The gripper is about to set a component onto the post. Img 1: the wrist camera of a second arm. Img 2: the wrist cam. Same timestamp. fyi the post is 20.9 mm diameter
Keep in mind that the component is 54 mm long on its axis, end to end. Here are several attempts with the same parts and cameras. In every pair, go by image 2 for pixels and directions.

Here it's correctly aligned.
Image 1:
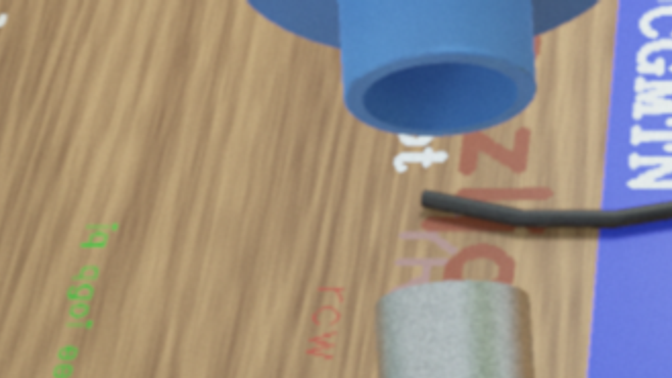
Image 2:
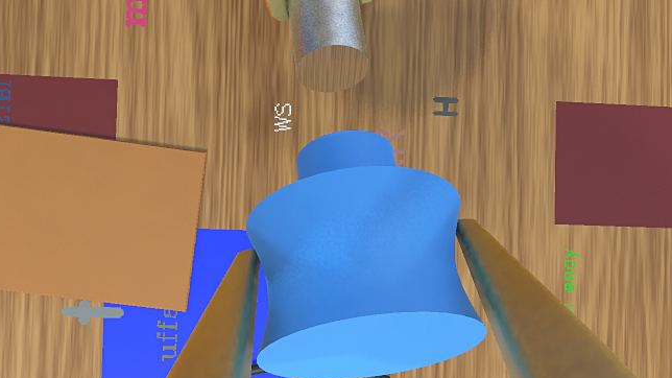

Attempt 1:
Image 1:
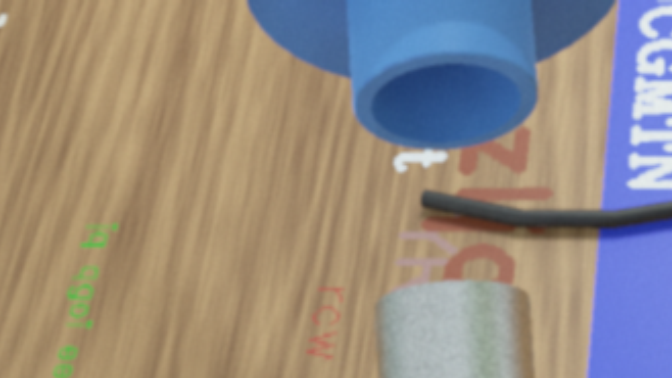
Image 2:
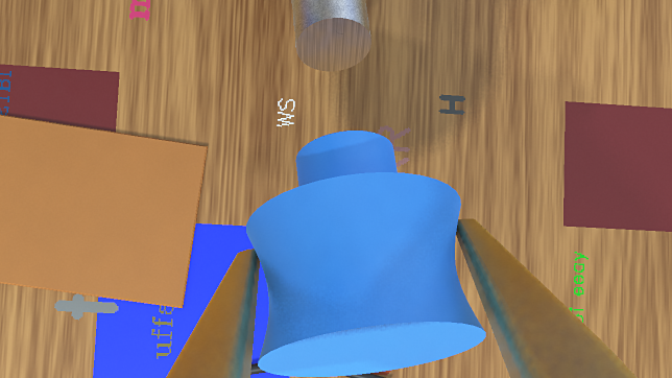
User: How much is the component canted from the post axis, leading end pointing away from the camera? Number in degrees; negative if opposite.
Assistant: -6

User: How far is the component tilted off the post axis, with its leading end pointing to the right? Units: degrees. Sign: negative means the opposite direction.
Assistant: -1

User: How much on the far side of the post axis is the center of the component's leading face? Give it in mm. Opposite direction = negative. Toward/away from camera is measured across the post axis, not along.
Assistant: 7.3
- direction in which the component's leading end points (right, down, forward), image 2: [-0.12, -0.95, 0.30]

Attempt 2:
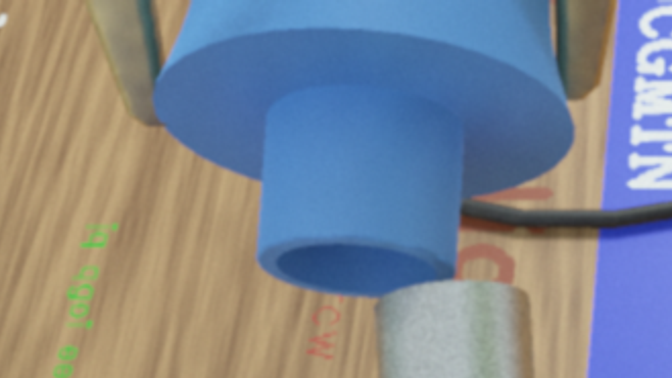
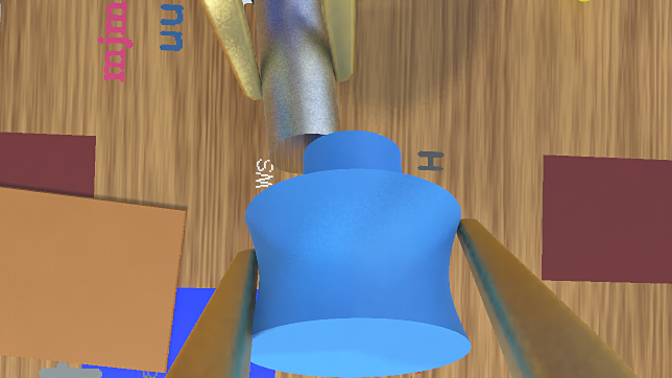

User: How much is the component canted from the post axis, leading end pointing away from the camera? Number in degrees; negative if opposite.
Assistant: 0

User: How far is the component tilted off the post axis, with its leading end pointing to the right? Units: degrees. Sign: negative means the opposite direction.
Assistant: 6

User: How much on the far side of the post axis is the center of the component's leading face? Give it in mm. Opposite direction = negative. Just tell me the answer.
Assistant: -3.5
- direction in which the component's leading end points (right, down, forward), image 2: [-0.01, -0.94, 0.35]

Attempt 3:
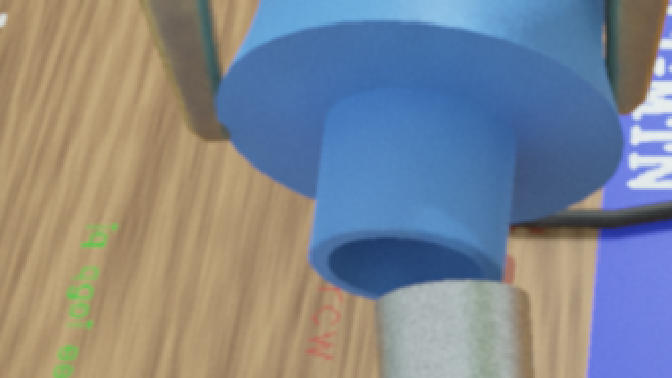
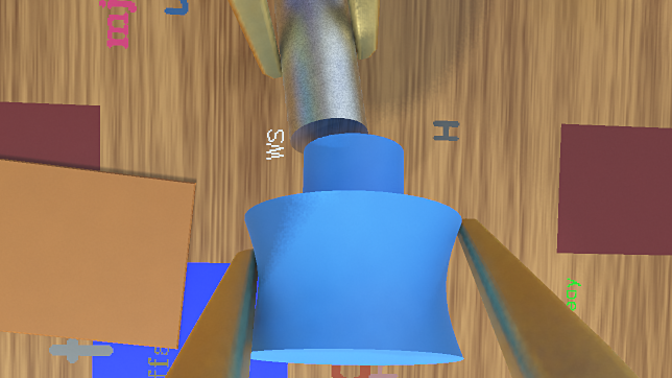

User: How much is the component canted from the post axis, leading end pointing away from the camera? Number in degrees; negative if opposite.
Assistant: -6

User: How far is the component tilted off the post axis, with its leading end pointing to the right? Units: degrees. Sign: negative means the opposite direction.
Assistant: 8
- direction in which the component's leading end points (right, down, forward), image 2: [0.02, -0.98, 0.18]

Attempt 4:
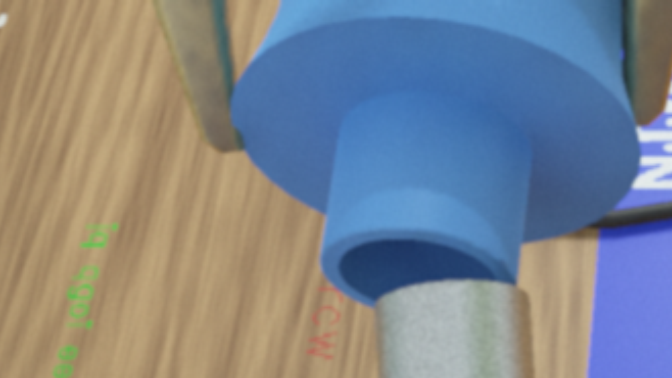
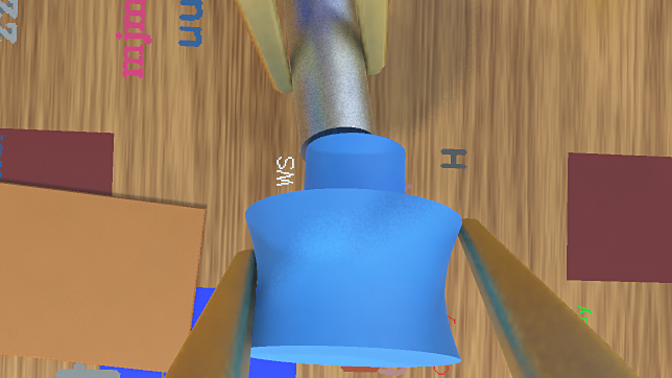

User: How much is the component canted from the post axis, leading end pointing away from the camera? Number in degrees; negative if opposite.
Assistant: -9

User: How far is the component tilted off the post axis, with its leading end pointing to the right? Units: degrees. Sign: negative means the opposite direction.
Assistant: 10

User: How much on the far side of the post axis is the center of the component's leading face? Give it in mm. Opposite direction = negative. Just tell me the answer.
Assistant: -2.4
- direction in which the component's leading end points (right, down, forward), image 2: [0.04, -0.98, 0.19]
